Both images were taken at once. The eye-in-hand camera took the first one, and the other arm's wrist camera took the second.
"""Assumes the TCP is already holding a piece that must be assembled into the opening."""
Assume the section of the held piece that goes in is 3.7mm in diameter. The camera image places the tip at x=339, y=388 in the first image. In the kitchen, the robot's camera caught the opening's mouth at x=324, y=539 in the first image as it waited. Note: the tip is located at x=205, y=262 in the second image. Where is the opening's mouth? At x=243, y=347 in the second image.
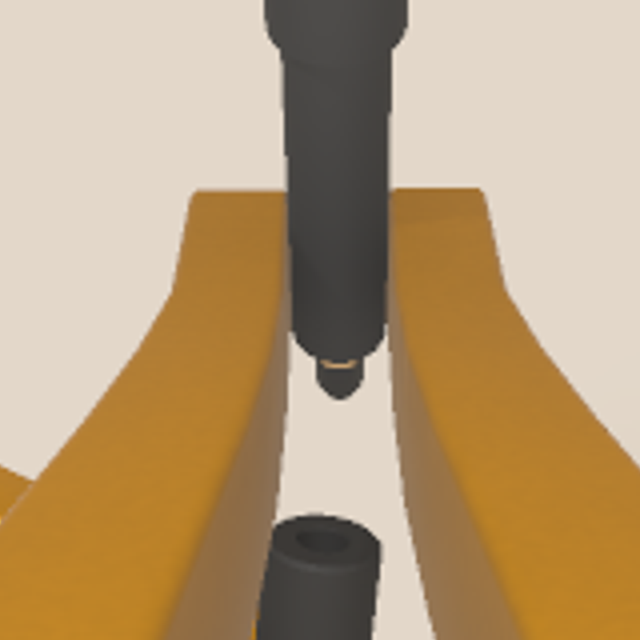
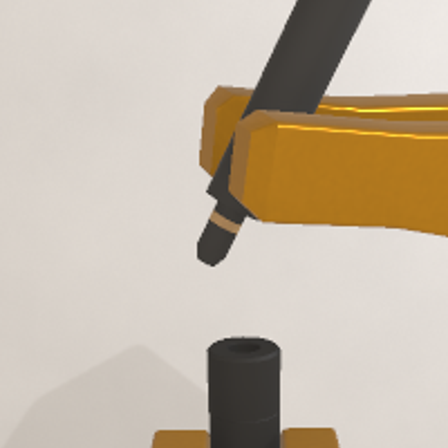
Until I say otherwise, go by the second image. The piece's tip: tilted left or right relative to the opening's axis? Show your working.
Tip at x=205, y=262
20 mm back along its center line: x=286, y=97
If it were straight, that would be at x=199, y=75
The difference has a component of 87.1 px right
At about 9.15 px/mm, that's 87.1 / 9.15 = 9.5 mm
Its rear end leans asin(9.5 / 20) = 28° that way, so its tip points left
Answer: Left
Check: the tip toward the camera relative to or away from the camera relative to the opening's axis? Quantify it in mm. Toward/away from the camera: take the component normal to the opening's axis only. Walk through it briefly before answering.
The second image: tip at x=205, y=262, opening at x=243, y=347
The first image: tip at x=339, y=388, opening at x=324, y=539
Let g be the gap along the axis, d the offset away from the second image's camera, and s the offset to the right in the second image
s ≈ -4.4 mm
In the second image it looks 10.0 mm out along the axis: 0.95 g + 0.32 d + 0.01 s = 10.0
In the first image it looks 0.0 mm across the axis (right is positive): 0.97 d - 0.25 s = 0.0
Solving: g = 11.0 mm, d = -1.1 mm
Answer: Toward, 1.1 mm
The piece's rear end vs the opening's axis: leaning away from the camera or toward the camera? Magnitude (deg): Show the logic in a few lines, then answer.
If it were straight, the piece would be seen about 77° from end-on
It's seen about 80° from end-on
Its rear end leans 80 - 77 = 3° away from the camera, so its tip points toward the camera
Answer: Away, 3°
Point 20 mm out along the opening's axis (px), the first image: x=349, y=299
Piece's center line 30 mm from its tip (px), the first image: x=336, y=92
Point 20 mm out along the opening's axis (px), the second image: x=240, y=179
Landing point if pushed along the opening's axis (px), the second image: x=208, y=350
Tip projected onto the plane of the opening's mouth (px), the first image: x=326, y=513
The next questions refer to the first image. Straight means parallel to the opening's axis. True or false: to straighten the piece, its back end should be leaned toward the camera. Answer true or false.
false
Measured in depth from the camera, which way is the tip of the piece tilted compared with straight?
Away from the camera
